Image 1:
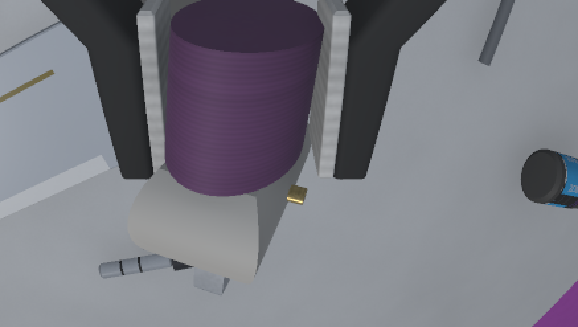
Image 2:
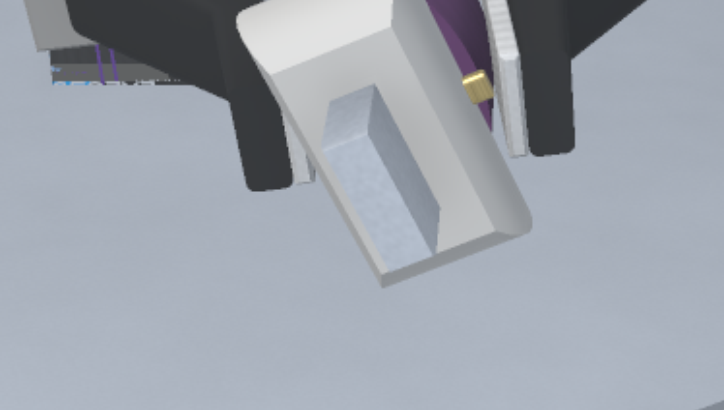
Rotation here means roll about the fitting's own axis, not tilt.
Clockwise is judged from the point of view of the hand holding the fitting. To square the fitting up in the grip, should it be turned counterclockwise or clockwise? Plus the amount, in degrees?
Counterclockwise, 18°

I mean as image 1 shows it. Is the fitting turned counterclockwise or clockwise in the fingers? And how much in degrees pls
Clockwise, 18°

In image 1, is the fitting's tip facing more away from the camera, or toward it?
Away

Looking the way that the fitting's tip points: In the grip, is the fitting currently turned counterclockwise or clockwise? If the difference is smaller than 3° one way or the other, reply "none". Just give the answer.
Clockwise
